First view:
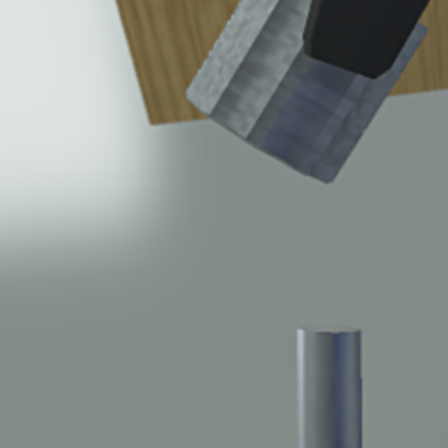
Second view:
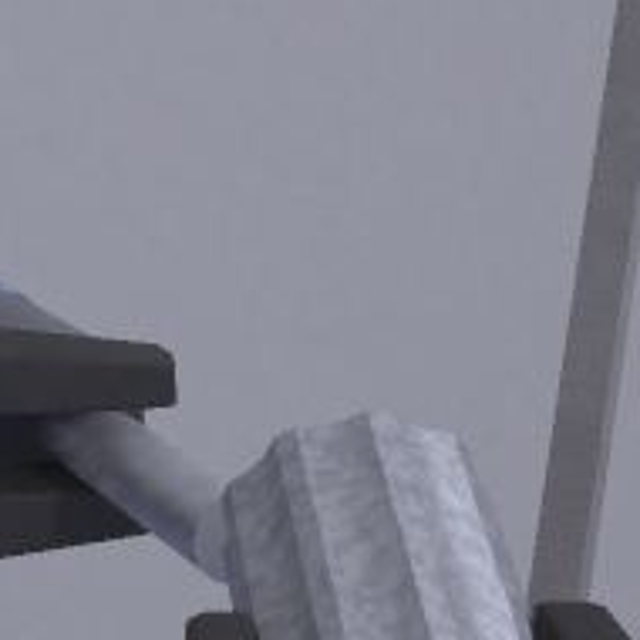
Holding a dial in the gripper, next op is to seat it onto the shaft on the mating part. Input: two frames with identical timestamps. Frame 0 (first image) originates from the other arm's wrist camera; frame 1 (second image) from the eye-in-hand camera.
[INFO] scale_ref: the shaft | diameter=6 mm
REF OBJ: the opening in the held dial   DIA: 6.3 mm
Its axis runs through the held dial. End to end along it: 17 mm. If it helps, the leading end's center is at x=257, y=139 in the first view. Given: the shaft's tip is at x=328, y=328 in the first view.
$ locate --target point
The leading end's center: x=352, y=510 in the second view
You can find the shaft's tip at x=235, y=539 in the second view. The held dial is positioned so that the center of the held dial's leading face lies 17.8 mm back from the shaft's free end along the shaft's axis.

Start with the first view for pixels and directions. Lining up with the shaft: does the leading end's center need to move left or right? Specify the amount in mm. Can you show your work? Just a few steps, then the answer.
Leading end at x=257, y=139, shaft at x=328, y=328
Gap along the axis ≈ 17.8 mm
Pushed straight on, it lands at x=258, y=328
Its miss has a component of 70.2 px left
Scale that way ≈ 10.75 px/mm
Offset = 70.2 / 10.75 = 6.5 mm
Final answer: 6.5 mm right

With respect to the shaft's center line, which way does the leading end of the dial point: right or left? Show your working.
Leading end at x=257, y=139
10 mm back along its center line: x=313, y=48
If it were straight, that would be at x=256, y=34
The difference has a component of 56.6 px right
At about 10.72 px/mm, that's 56.6 / 10.72 = 5.3 mm
Its tail end leans asin(5.3 / 10) = 32° that way, so its leading end points left
Final answer: Left

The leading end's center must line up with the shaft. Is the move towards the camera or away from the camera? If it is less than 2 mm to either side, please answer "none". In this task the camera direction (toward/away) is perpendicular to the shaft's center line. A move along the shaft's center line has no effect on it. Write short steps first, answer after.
The first view: leading end at x=257, y=139, shaft at x=328, y=328
The second view: leading end at x=352, y=510, shaft at x=235, y=539
Let g be the gap along the axis, d the offset away from the first view's camera, and s the offset to the right in the first view
s ≈ -6.5 mm
In the first view it looks 17.5 mm out along the axis: 0.99 g + 0.11 d = 17.5
In the second view it looks 4.8 mm out along the axis: 0.47 g + 0.79 d + 0.39 s = 4.8
Solving: g = 17.8 mm, d = -1.3 mm
Final answer: none

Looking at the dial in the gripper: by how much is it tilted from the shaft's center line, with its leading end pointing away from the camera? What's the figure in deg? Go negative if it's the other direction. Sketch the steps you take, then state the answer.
If it were straight, the dial would be seen about 92° from end-on
It's seen about 84° from end-on
Its tail end leans 92 - 84 = 8° towards the camera, so its leading end points away from the camera
Final answer: 8
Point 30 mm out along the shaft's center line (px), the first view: x=325, y=12
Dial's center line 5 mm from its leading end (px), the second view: x=369, y=576
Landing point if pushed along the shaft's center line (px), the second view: x=232, y=438

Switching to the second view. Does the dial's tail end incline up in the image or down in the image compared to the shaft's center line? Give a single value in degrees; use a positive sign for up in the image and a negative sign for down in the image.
-30

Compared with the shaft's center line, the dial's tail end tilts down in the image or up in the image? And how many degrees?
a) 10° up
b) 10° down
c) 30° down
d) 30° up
c
